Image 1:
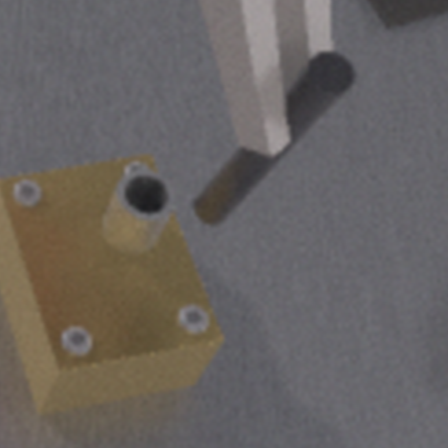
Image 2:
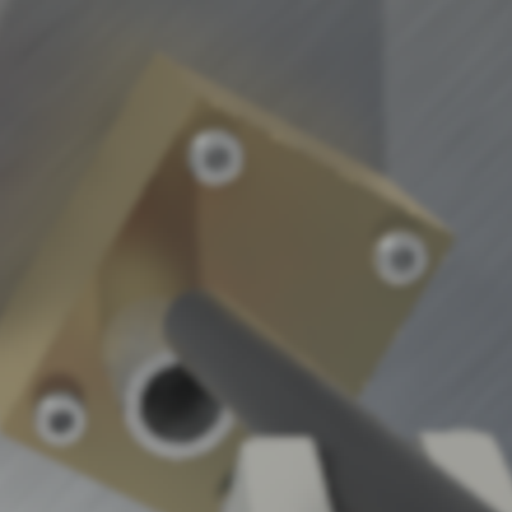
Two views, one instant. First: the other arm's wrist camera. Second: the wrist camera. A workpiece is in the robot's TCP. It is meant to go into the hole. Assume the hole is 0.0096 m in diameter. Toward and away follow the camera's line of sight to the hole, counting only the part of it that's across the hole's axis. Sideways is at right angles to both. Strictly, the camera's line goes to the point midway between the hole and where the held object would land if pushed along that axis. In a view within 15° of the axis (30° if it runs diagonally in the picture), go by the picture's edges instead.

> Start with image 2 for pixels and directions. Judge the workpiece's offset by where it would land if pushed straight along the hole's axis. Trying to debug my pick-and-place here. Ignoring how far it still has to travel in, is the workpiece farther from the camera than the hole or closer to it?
Closer
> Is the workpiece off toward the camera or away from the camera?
toward the camera
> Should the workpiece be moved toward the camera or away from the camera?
away from the camera
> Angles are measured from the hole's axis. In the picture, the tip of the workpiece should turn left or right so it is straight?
right
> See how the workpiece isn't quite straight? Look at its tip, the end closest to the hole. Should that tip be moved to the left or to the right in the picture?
Right
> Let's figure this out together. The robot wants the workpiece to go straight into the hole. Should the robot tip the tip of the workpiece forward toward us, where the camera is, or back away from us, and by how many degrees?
Forward toward us, 4.9 degrees.
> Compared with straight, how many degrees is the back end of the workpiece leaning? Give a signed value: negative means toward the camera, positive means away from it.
-4.9°
